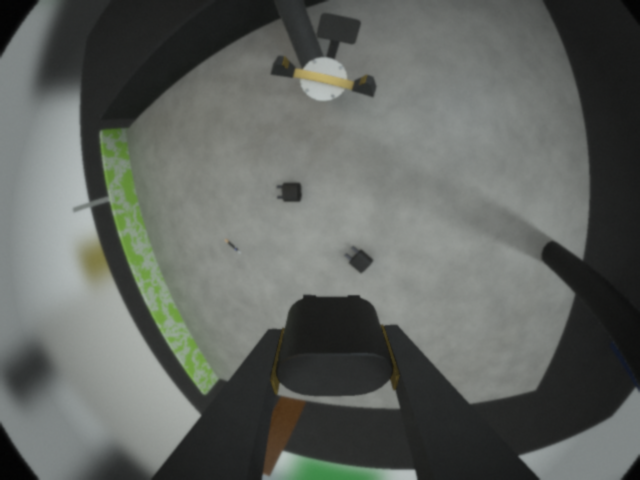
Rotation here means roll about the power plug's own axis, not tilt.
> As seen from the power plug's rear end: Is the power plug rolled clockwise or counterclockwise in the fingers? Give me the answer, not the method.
clockwise
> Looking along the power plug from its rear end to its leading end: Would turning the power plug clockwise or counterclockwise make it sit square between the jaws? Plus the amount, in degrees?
counterclockwise, 3°
